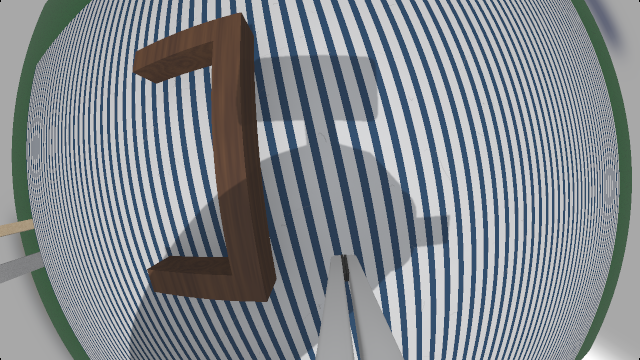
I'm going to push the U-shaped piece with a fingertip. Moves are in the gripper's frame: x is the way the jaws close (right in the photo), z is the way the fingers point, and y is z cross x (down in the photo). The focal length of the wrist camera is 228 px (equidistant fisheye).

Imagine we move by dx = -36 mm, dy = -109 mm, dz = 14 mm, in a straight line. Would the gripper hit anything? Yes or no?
No

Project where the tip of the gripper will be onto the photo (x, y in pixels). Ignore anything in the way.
[269, 53]

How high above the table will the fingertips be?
24 mm

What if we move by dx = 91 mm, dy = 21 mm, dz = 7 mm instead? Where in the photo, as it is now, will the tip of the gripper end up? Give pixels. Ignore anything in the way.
[468, 263]

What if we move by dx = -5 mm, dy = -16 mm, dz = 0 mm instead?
[334, 232]
